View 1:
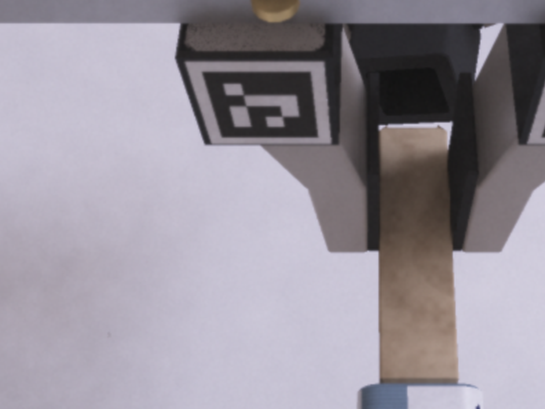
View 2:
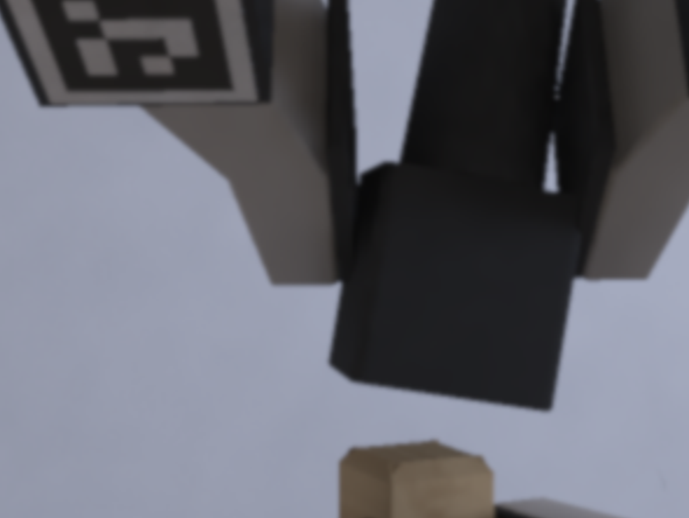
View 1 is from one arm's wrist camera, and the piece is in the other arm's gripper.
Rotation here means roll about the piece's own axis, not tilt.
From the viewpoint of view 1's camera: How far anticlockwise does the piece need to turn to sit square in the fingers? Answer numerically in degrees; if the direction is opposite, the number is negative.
9
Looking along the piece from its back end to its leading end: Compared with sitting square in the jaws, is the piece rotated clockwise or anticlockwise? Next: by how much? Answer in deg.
anticlockwise, 9°
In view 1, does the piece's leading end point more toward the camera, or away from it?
toward
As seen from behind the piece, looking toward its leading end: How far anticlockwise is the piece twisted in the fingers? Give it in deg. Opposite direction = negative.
9
